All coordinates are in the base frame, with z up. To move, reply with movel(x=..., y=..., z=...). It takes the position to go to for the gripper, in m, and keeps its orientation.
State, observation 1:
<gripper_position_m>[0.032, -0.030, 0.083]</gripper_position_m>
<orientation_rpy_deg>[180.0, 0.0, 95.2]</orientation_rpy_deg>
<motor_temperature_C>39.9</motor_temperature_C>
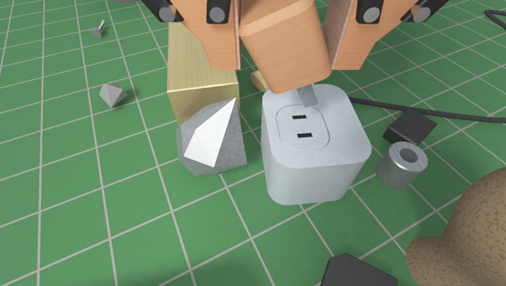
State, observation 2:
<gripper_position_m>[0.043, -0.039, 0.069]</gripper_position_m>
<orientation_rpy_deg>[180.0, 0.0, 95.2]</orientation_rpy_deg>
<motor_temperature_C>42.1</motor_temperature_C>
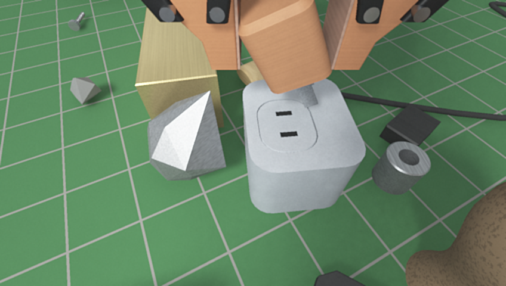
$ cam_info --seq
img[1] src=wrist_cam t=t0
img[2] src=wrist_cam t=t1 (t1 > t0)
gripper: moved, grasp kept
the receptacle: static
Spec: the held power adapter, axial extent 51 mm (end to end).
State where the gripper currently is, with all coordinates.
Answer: [0.043, -0.039, 0.069]

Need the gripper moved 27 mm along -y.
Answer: movel(x=0.043, y=-0.066, z=0.069)

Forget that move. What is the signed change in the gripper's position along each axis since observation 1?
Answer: [0.011, -0.009, -0.014]
